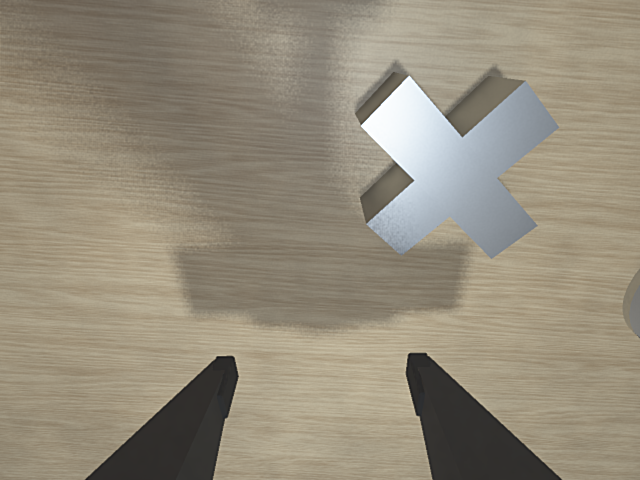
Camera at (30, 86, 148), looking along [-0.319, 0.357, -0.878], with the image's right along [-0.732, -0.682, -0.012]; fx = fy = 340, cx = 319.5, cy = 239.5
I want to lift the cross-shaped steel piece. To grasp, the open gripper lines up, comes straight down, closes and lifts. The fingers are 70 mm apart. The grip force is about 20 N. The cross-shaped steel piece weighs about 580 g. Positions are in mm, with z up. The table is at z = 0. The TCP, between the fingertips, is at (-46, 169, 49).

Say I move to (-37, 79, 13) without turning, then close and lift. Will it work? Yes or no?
Yes
